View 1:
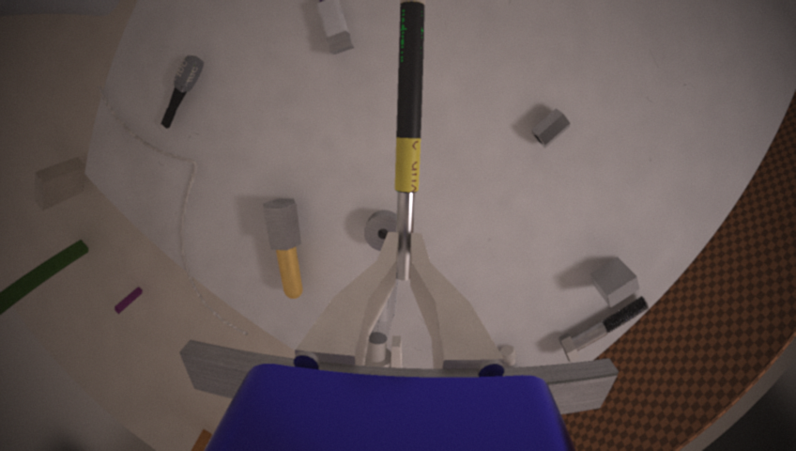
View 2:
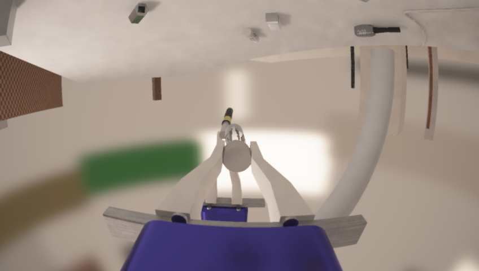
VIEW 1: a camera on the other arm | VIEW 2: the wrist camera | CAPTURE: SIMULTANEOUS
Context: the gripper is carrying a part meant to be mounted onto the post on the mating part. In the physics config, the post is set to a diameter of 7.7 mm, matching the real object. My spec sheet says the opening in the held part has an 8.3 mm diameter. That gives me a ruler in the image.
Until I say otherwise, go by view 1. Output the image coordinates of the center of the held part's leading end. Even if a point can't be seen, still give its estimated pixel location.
(382, 273)
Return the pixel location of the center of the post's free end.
(403, 276)
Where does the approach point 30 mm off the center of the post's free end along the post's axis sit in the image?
(400, 329)
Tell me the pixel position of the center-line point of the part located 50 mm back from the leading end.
(375, 353)
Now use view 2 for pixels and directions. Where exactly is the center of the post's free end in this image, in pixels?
(223, 135)
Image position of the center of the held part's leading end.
(234, 132)
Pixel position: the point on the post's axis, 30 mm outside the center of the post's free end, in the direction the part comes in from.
(220, 146)
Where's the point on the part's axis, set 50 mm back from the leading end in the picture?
(236, 152)
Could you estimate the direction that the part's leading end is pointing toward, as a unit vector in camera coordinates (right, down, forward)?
[-0.05, -0.30, 0.95]
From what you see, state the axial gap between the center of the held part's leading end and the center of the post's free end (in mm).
0.6 mm
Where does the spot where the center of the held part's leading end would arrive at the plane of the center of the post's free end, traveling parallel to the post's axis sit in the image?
(234, 131)
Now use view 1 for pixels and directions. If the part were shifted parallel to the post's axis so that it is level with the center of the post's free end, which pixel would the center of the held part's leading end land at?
(382, 272)
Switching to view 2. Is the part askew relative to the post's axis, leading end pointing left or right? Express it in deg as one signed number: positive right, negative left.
-3
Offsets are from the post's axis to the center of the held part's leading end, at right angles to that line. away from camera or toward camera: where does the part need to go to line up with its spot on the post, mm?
away from camera, 5.0 mm
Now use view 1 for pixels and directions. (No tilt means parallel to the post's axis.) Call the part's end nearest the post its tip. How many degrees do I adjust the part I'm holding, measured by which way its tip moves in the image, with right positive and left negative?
-3°
